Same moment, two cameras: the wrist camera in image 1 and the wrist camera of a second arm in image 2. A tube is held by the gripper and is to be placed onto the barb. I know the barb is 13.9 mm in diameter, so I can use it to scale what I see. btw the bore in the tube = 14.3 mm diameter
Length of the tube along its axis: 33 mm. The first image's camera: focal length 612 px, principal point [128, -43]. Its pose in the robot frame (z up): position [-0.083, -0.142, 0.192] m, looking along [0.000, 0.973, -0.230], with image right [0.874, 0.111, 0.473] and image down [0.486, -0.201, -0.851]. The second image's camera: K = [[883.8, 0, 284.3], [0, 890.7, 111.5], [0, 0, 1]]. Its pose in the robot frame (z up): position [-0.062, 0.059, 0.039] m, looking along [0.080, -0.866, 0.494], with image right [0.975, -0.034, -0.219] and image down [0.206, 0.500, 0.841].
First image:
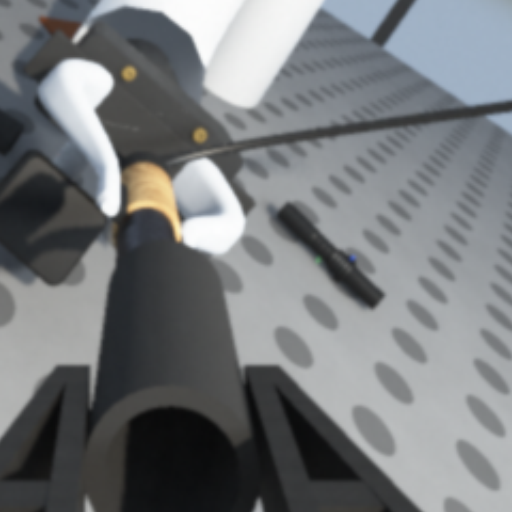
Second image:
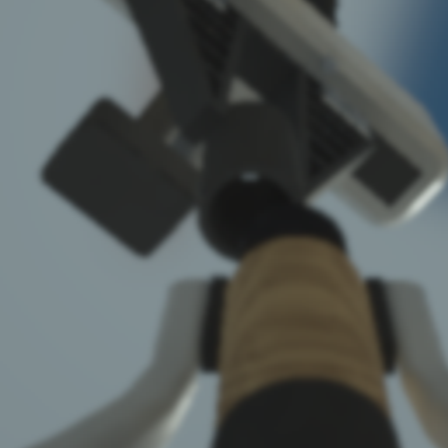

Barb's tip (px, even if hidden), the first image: [148, 270]
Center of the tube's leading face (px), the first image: [165, 296]
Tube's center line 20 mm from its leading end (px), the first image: [168, 385]
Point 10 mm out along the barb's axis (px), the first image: [150, 296]
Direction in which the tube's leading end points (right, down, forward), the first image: [0.04, 0.00, 1.00]
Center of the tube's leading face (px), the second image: [251, 215]
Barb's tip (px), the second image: [292, 241]
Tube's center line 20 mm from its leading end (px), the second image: [250, 168]
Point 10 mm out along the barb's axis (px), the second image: [291, 210]
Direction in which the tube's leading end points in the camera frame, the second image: [0.05, 0.32, -0.95]
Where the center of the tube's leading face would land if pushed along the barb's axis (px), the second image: [247, 306]
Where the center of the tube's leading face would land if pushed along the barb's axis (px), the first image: [156, 217]
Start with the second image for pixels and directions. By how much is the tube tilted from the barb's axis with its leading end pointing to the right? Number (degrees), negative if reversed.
+2
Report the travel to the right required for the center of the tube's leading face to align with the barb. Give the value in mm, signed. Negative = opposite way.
+6.0
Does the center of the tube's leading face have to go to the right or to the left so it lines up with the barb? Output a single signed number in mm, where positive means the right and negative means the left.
+6.0
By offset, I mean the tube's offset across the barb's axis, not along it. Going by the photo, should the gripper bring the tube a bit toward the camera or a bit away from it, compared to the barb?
A bit toward the camera, 9.3 mm.
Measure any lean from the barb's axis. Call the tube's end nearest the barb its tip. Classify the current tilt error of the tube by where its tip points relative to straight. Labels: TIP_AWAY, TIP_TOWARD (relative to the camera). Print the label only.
TIP_AWAY
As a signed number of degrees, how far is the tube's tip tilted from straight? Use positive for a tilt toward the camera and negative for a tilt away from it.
-2°
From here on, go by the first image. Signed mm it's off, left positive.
-2.6 mm
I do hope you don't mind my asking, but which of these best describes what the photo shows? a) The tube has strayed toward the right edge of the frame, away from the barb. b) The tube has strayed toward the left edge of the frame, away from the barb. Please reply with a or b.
a
